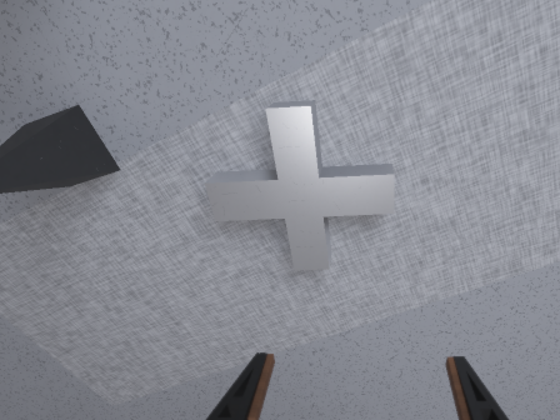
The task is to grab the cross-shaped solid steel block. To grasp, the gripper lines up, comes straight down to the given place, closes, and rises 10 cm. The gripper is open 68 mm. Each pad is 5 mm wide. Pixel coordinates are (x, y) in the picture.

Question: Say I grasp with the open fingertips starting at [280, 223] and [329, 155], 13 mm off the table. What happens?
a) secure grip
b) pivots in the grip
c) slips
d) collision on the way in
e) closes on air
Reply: a
